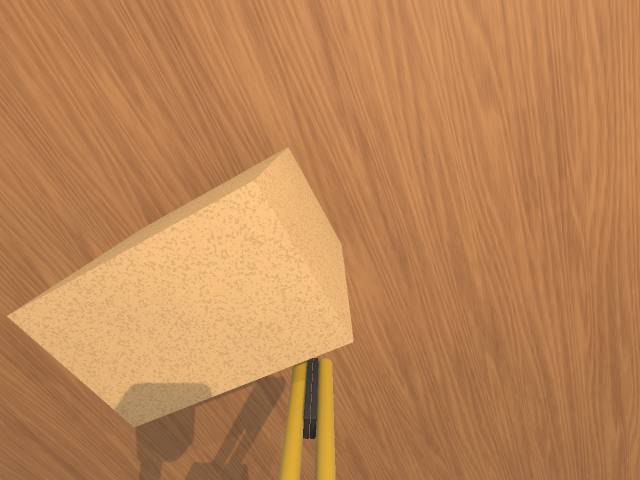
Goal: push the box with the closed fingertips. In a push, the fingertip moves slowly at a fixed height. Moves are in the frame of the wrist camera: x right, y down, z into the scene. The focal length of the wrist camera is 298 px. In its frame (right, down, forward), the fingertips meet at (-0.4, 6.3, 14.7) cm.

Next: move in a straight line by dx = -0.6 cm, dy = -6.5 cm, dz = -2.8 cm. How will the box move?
It slides, and turns counterclockwise by about 35° (seen from above).
